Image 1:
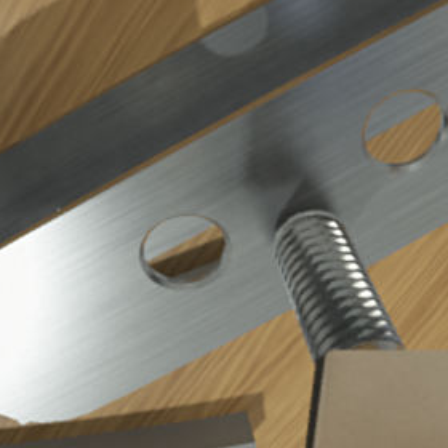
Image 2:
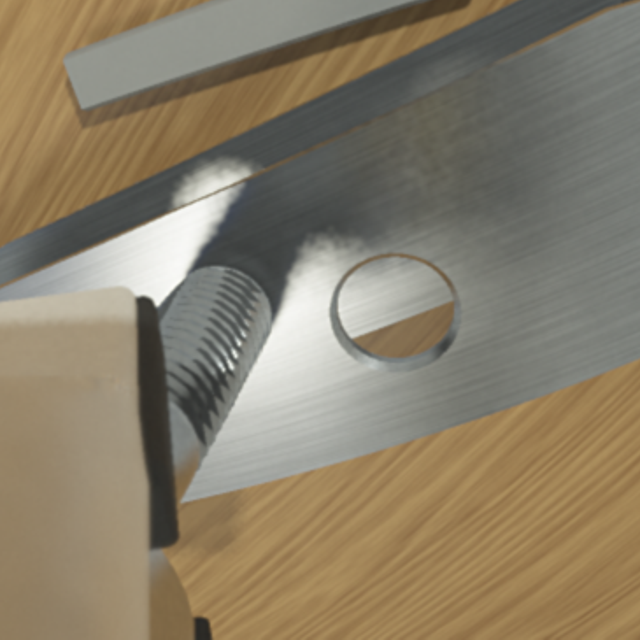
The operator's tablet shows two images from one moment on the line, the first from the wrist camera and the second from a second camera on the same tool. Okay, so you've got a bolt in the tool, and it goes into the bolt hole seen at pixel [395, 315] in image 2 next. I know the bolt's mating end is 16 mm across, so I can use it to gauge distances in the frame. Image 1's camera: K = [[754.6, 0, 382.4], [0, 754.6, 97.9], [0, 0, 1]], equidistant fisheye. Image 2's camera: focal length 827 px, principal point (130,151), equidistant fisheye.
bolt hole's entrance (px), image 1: (185,253)
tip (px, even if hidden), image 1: (308,238)
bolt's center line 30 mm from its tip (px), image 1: (353,344)
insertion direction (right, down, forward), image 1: [-0.33, -0.42, 0.84]
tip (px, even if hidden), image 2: (221,314)
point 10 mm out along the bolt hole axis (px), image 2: (389,350)
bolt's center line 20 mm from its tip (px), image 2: (178,376)
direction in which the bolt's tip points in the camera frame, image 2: [0.36, -0.21, 0.91]
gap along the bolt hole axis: 1.8 mm
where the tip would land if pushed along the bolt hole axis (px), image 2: (224,309)
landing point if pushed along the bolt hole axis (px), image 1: (306,234)
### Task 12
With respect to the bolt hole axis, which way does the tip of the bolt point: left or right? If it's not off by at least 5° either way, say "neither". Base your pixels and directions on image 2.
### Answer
neither
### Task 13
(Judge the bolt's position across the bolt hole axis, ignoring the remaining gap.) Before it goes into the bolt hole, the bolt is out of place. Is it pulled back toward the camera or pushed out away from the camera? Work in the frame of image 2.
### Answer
Pushed out
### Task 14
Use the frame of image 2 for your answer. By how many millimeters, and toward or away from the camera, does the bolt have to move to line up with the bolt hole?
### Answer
8.1 mm toward the camera.
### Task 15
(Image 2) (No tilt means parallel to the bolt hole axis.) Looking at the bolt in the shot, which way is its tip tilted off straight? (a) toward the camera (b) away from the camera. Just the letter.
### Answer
b
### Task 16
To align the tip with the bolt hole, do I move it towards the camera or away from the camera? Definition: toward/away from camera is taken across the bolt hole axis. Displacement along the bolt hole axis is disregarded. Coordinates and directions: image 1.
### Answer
towards
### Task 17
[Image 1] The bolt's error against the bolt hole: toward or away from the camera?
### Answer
Away
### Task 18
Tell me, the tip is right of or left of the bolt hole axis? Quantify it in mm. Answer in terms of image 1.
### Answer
right, 24.8 mm
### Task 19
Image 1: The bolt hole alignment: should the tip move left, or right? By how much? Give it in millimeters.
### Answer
left, 24.8 mm
